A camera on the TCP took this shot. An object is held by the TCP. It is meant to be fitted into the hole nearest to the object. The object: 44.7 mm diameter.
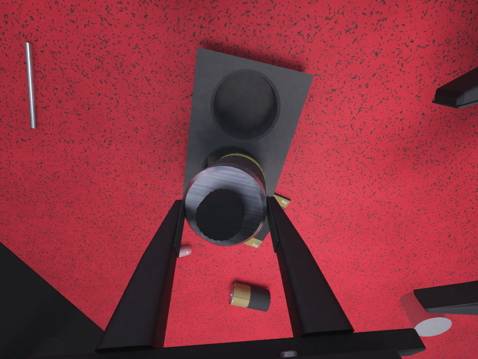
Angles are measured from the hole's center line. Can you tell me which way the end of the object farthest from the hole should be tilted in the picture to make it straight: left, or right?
Right
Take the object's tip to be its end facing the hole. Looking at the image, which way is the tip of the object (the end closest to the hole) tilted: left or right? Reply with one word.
right
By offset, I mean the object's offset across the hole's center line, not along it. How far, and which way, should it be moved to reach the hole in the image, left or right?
5.7 mm left
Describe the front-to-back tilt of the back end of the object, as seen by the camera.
Leaning toward the camera
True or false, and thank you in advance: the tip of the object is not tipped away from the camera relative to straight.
False
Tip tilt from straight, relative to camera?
14.2° away from the camera.
